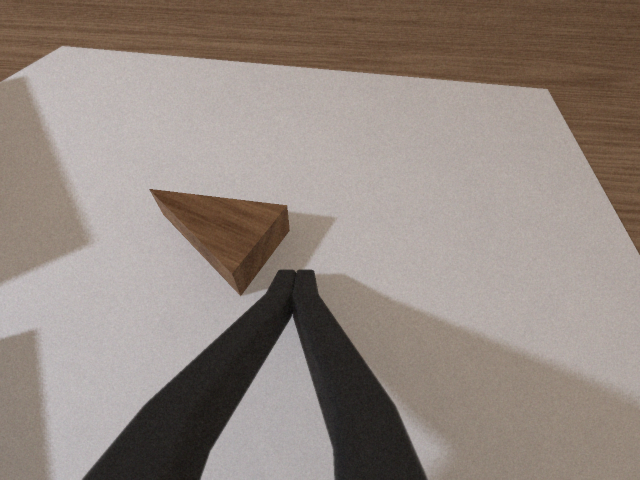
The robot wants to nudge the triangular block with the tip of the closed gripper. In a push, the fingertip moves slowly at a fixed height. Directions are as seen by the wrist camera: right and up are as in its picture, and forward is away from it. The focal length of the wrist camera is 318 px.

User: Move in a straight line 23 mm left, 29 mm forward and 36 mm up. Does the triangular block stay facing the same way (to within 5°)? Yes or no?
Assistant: No

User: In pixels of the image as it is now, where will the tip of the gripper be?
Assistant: (259, 210)

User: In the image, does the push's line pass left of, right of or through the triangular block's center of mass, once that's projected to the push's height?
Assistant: Right of it

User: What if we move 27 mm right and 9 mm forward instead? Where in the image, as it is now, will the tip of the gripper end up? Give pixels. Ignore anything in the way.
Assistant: (350, 279)

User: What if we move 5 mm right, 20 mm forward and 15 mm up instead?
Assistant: (307, 249)
